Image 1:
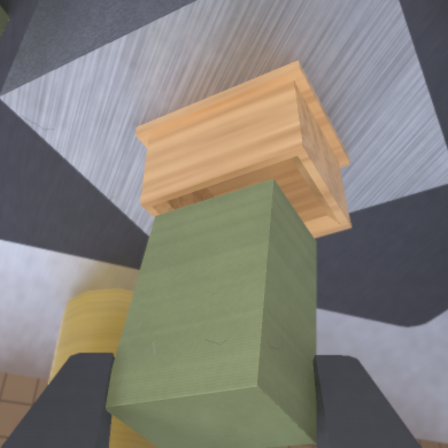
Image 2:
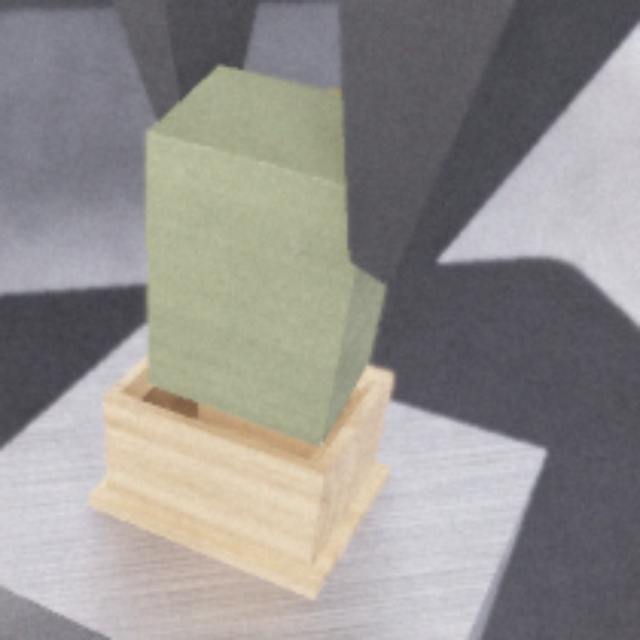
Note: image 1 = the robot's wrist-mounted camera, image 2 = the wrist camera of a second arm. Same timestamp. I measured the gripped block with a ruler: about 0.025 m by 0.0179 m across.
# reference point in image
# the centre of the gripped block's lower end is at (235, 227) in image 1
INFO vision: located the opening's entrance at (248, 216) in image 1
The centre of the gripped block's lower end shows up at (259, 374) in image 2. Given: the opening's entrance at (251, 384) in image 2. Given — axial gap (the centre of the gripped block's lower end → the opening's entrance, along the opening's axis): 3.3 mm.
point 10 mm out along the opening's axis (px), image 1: (249, 260)
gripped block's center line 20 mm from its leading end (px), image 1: (222, 320)
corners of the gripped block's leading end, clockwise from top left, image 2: (205, 311), (368, 365), (320, 448), (147, 384)
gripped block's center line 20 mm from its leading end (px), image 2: (273, 253)
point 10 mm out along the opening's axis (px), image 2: (256, 323)
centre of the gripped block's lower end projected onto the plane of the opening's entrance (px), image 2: (257, 394)
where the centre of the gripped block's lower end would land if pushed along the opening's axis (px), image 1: (235, 213)
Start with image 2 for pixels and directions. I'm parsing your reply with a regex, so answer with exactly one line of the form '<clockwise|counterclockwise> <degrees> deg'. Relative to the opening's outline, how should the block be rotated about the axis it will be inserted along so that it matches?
clockwise 2 deg
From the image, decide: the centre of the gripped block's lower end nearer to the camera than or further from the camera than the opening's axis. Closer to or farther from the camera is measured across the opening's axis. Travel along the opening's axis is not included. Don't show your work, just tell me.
nearer
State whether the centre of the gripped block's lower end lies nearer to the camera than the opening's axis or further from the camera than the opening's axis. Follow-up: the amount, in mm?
nearer, 2.5 mm
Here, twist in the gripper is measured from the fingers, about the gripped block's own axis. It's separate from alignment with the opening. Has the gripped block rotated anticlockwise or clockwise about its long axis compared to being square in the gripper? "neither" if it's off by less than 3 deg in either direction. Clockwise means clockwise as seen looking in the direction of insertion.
anticlockwise
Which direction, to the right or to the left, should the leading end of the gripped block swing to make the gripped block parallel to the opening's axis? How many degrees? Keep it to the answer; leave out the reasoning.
right, 1 deg
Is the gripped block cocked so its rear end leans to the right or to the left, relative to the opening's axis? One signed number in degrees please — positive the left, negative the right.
-1
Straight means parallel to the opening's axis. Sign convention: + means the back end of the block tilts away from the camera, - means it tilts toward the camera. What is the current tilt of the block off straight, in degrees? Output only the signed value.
-8
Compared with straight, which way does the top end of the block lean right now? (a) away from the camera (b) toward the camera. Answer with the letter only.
b
